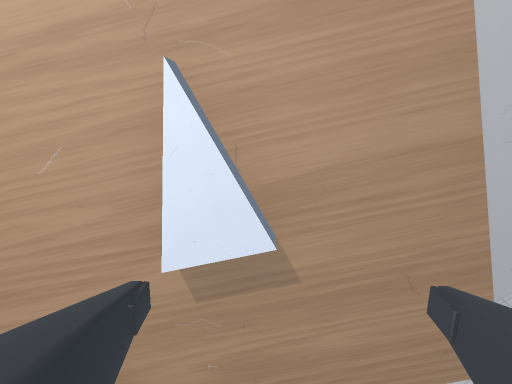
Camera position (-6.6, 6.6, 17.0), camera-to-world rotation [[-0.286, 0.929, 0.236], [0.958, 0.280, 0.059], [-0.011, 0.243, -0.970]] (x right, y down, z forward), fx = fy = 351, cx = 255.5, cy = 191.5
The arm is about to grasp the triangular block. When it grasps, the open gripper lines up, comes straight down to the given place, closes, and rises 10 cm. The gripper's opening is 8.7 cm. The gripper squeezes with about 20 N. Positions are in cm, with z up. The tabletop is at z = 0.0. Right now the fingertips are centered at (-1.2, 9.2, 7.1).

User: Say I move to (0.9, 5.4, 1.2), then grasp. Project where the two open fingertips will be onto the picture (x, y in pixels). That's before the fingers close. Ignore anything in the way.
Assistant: (101, 247) and (280, 250)

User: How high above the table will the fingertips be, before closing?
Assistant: 1.2 cm

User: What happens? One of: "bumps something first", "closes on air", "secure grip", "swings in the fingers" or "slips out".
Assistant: secure grip

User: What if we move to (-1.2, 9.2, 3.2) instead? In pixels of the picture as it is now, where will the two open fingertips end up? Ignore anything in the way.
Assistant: (178, 246) and (384, 249)

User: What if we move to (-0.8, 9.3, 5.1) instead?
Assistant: (167, 278) and (401, 282)
